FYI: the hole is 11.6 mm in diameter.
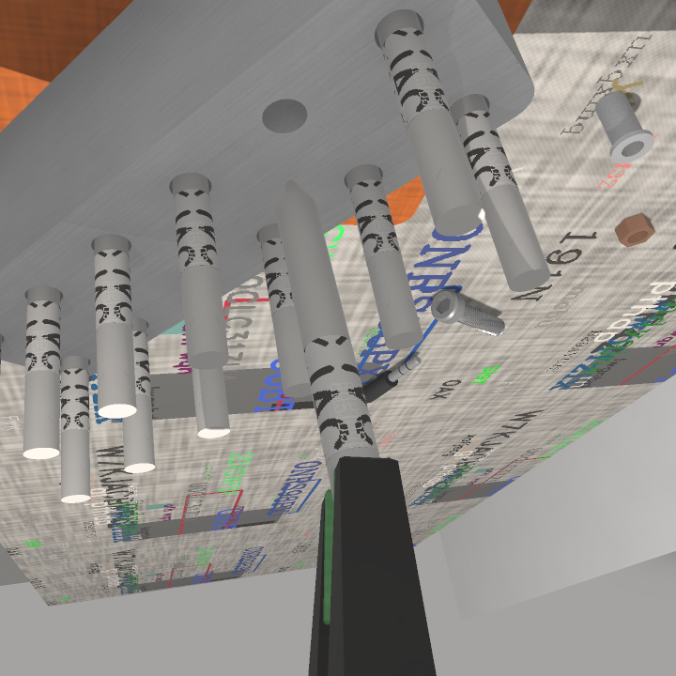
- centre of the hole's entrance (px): (284, 116)
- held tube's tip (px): (290, 184)
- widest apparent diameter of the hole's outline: 45 px
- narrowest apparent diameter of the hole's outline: 34 px
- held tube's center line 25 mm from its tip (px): (307, 260)
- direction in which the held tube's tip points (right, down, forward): [-0.19, -0.81, 0.56]
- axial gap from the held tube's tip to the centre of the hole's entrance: 20 mm
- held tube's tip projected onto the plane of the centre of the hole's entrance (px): (278, 122)
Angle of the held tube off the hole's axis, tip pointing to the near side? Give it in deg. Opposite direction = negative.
-8
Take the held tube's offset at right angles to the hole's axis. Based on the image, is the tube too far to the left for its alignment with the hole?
Yes
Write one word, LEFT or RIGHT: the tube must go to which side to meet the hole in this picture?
RIGHT
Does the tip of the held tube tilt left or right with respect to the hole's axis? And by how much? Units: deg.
1 degree left
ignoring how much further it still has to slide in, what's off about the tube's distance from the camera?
it's too far
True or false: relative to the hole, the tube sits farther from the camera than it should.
True
